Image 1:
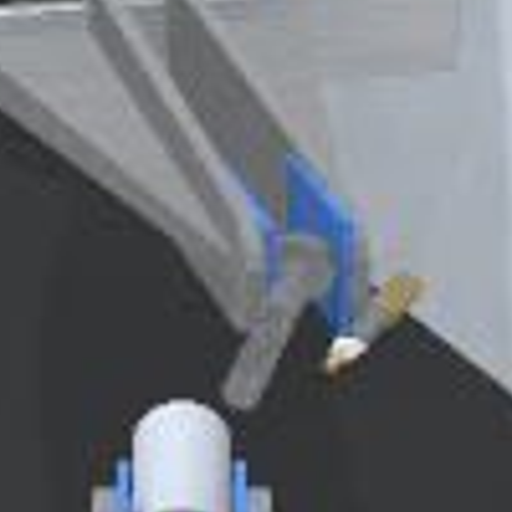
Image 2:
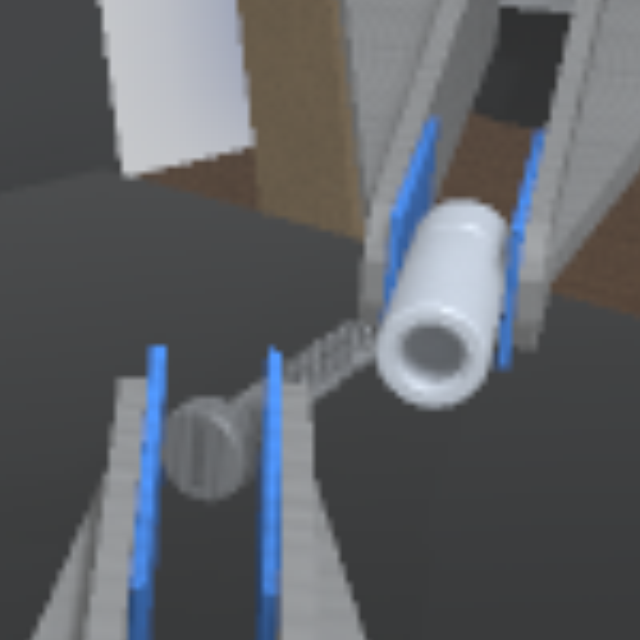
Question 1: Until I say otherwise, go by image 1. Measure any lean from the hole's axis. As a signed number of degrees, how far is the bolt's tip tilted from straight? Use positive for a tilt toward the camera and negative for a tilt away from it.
-2°
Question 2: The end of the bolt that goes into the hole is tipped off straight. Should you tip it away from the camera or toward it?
toward
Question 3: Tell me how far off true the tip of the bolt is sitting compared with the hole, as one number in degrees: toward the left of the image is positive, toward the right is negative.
17°
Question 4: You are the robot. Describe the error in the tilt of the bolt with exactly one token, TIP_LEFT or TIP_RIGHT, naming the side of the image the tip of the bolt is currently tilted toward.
TIP_LEFT
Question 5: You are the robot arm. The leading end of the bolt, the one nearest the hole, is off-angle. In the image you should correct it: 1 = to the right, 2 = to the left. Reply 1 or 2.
1
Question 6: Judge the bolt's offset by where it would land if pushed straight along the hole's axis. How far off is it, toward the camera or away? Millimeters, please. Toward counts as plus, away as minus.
+2 mm
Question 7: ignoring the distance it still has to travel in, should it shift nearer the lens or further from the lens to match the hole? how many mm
further from the lens, 2 mm
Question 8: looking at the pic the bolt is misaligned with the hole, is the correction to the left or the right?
to the left
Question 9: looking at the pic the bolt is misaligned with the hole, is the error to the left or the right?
to the right
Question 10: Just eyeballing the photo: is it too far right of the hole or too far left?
It's too far right.
